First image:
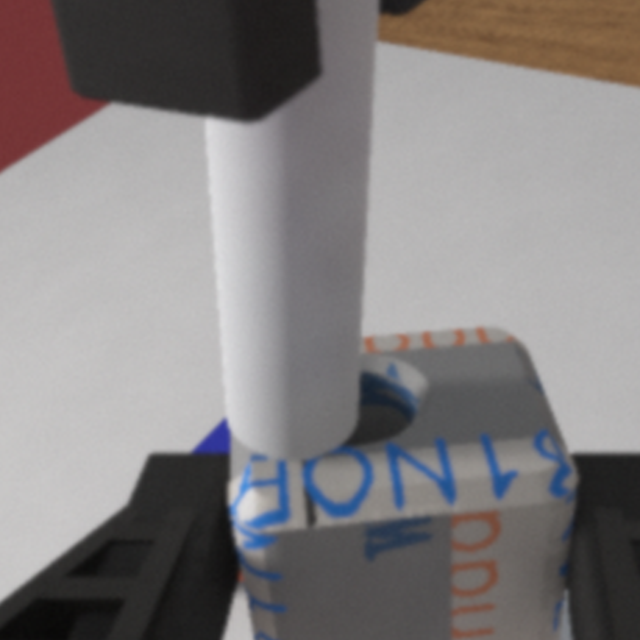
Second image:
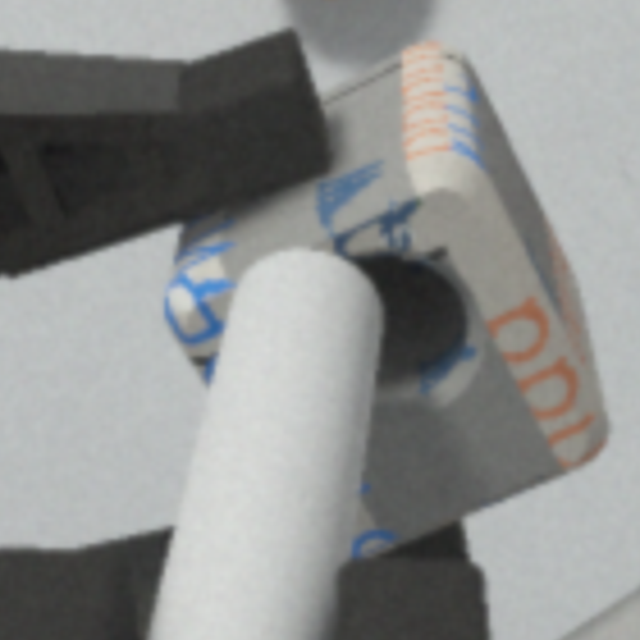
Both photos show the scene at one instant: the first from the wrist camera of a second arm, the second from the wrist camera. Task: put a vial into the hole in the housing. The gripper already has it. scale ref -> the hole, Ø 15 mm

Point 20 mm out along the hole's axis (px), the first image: (338, 233)

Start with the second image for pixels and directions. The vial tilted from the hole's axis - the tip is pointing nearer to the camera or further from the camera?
Nearer

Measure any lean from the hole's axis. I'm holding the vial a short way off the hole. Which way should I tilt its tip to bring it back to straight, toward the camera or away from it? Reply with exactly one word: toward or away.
away
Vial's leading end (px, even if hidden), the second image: (308, 308)
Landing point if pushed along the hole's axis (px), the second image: (308, 303)
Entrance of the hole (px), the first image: (350, 396)
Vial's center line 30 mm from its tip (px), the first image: (290, 169)
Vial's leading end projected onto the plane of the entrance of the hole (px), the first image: (293, 427)
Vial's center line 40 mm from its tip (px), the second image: (249, 615)
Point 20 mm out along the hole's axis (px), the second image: (390, 450)
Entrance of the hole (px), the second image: (388, 337)

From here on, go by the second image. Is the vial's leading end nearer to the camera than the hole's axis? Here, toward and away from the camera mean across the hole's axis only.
Yes

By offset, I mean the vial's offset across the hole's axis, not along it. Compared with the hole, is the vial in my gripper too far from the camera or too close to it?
It's too close to the camera.

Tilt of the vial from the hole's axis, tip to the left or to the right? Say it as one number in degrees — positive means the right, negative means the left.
4.5

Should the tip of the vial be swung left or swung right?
It should be swung left.
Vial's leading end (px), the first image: (292, 419)

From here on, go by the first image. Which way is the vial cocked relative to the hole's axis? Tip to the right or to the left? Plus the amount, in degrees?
Left, 4.5°

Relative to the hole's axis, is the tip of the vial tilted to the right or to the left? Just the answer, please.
Left
